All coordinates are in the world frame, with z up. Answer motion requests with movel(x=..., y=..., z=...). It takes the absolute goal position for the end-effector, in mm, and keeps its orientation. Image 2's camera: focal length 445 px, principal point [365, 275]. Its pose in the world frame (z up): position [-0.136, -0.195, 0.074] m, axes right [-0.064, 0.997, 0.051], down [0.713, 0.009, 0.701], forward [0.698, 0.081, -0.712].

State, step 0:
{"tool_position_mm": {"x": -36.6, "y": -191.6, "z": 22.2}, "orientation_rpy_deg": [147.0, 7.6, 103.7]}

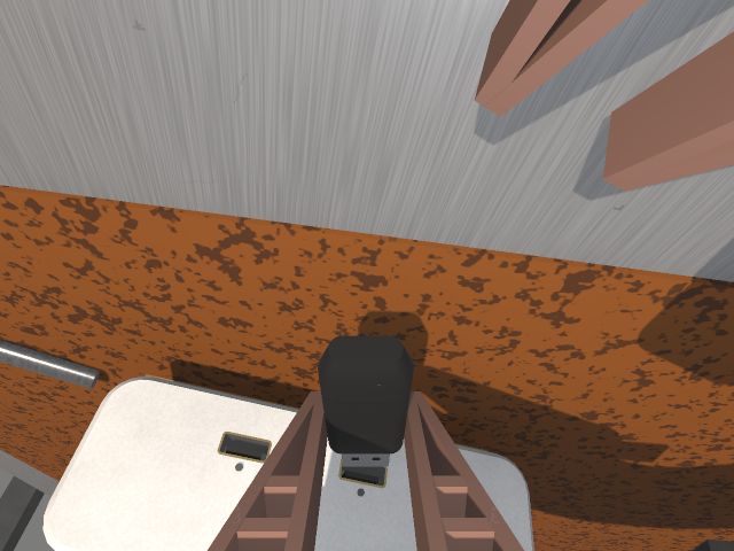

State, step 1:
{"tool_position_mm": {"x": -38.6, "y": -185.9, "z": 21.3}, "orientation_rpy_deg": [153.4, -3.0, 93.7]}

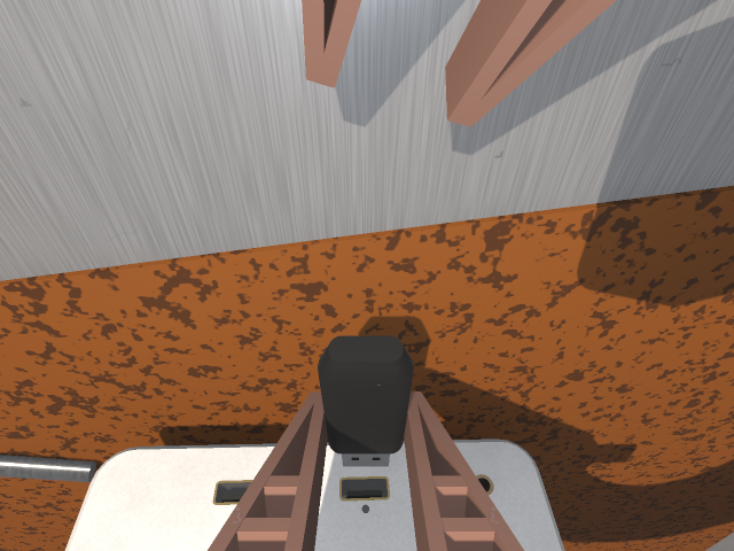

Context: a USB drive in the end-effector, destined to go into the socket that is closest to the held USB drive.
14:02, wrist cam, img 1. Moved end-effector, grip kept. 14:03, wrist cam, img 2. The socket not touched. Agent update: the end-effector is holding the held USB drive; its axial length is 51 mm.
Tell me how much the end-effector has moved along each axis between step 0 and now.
{"x": -2.0, "y": 5.7, "z": -0.9}

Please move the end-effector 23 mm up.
movel(x=-38.6, y=-185.9, z=44.3)

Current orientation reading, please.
[153.4, -3.0, 93.7]

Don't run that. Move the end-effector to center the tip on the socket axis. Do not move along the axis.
movel(x=-38.6, y=-185.7, z=24.9)
